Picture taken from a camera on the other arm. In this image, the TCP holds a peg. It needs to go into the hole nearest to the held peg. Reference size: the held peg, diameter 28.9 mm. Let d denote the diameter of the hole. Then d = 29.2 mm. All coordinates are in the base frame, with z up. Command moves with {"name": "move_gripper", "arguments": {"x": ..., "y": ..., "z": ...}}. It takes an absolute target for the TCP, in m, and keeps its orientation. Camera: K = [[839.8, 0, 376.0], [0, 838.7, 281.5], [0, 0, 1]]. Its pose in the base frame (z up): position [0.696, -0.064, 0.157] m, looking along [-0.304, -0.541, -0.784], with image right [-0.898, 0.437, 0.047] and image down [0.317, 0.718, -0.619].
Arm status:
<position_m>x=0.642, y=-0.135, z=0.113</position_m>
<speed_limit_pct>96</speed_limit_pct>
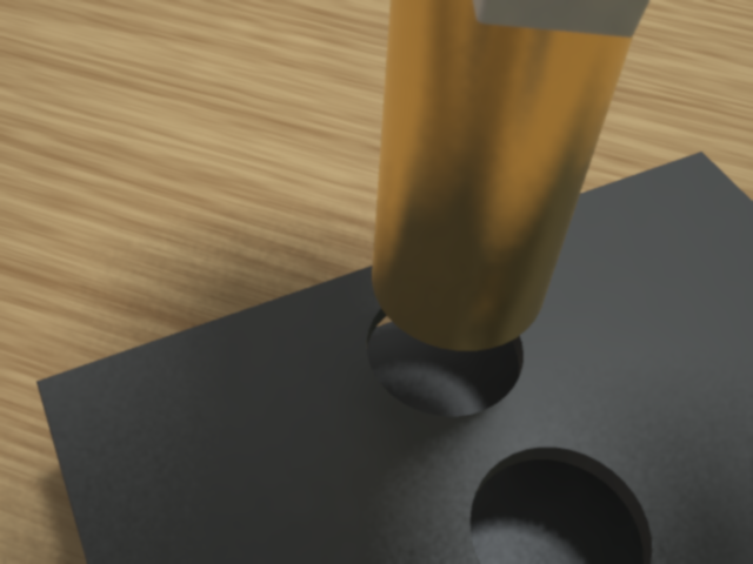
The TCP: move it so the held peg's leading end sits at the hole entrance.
{"name": "move_gripper", "arguments": {"x": 0.642, "y": -0.135, "z": 0.093}}
